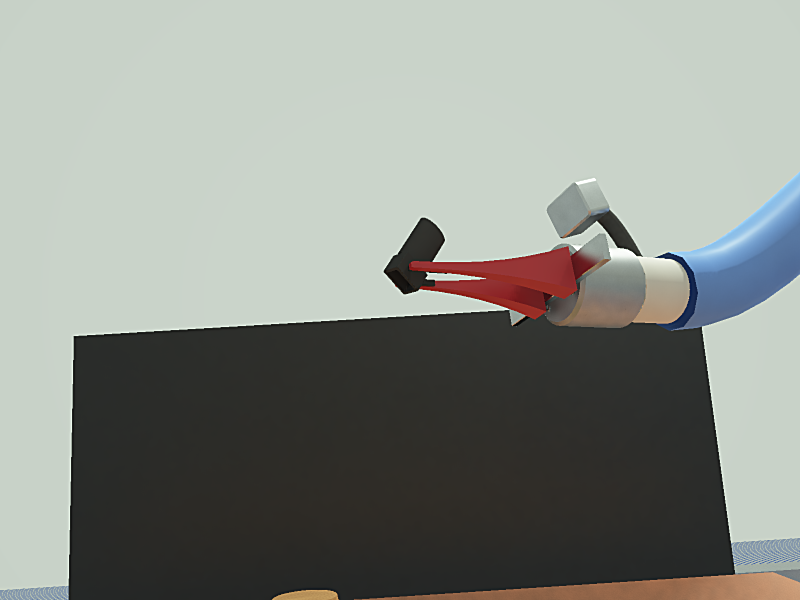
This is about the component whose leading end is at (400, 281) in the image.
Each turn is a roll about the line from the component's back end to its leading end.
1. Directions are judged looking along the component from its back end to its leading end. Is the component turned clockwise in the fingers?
No
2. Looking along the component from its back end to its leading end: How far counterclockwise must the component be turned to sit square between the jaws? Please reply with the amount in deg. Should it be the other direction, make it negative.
-22
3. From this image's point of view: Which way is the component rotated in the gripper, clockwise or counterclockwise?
Clockwise
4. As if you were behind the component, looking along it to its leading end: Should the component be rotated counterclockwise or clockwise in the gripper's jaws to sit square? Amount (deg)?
22 deg clockwise
